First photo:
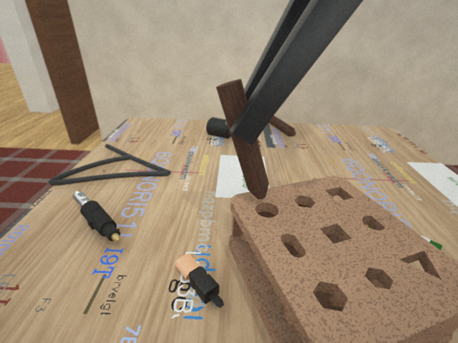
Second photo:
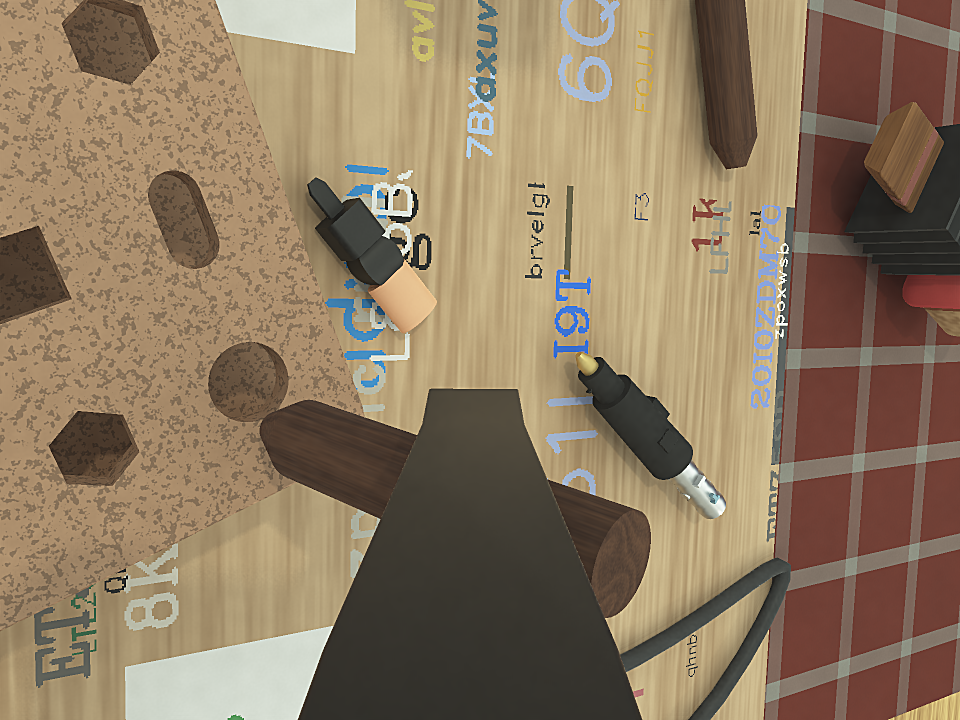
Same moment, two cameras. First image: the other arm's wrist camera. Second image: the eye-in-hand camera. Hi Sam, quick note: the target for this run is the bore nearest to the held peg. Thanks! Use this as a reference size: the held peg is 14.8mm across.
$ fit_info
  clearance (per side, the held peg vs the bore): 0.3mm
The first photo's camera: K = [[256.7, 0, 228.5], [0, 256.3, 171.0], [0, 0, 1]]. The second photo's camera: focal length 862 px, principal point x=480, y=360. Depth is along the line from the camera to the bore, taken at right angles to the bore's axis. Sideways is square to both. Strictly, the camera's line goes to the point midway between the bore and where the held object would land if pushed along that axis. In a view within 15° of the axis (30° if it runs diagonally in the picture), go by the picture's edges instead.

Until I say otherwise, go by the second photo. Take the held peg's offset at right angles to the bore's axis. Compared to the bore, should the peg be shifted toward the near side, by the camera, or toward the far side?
Toward the near side, 6.9 mm.

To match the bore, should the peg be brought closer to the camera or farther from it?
Closer

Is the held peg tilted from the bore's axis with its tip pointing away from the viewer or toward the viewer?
toward

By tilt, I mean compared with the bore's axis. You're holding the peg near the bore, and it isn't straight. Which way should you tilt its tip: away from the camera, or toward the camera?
away
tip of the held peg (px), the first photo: x=261, y=196
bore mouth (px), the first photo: x=266, y=209
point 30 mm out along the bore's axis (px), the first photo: x=272, y=170
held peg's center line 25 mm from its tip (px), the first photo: x=251, y=164
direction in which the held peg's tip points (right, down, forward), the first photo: [0.29, 0.87, 0.39]
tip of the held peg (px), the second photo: x=273, y=427
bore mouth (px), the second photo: x=249, y=382
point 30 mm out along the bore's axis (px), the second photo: x=303, y=404
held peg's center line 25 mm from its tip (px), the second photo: x=362, y=462
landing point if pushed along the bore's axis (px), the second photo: x=266, y=424
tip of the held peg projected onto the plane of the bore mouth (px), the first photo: x=260, y=201

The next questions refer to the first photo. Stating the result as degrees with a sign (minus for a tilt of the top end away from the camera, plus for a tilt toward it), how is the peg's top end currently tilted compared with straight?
-3°

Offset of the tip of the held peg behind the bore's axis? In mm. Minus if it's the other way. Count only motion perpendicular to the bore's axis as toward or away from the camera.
7.7

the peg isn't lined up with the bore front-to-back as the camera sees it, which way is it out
back, away from the camera
